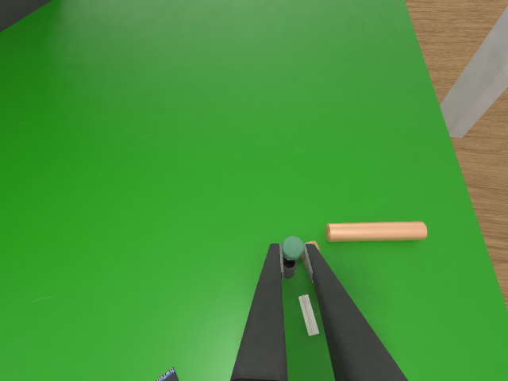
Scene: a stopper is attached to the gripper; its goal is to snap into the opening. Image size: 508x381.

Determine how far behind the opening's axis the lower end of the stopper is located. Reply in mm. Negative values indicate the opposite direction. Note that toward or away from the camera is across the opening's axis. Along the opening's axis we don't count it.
0.0

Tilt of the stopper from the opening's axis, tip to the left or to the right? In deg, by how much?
Left, 2°

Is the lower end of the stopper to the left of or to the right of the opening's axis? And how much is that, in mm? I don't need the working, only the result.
0.0 mm

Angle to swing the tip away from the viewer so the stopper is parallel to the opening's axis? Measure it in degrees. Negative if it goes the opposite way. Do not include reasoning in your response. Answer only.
-8

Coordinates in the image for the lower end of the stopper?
(290, 254)

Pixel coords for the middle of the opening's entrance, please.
(288, 261)

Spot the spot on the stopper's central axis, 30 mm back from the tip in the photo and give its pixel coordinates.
(292, 247)

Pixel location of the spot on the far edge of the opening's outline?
(290, 255)

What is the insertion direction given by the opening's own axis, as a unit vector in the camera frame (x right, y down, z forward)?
[0.07, 0.55, 0.83]

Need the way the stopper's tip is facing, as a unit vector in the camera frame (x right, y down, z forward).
[0.07, 0.42, 0.91]

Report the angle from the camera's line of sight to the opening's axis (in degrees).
17°

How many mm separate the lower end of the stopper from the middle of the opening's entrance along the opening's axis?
Unclear from this far: roughly 5 to 30 mm. A closer look would settle it.

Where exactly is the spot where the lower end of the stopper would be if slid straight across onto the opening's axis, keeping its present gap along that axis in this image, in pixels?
(290, 254)

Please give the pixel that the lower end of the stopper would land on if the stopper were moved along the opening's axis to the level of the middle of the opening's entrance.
(289, 261)
